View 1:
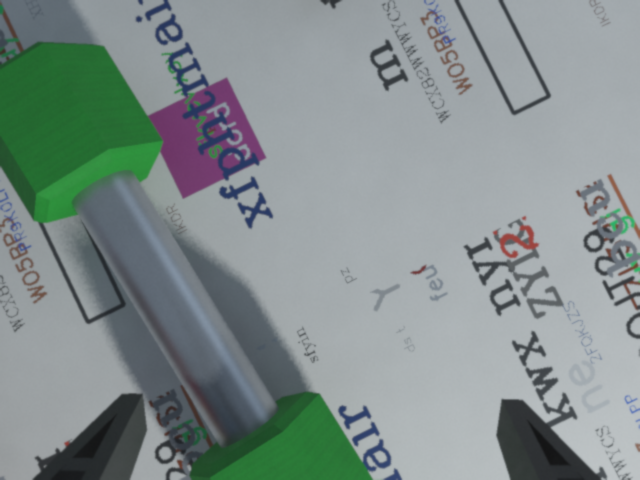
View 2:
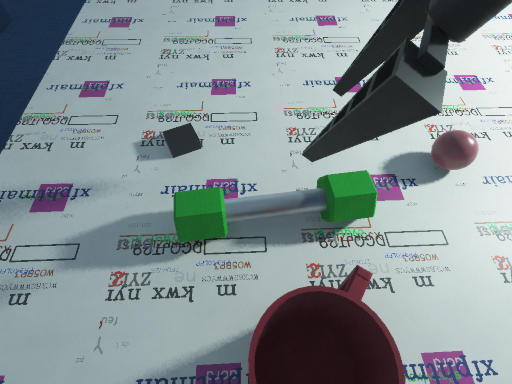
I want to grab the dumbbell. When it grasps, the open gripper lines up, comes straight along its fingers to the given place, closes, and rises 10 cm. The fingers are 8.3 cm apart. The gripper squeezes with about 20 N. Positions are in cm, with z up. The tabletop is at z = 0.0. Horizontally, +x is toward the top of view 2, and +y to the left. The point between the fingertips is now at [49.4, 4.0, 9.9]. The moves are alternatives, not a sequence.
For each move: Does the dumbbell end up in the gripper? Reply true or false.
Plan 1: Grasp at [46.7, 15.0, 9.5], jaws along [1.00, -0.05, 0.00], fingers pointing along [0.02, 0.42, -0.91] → false
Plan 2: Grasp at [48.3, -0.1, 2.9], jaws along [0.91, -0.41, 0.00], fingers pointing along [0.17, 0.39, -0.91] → false
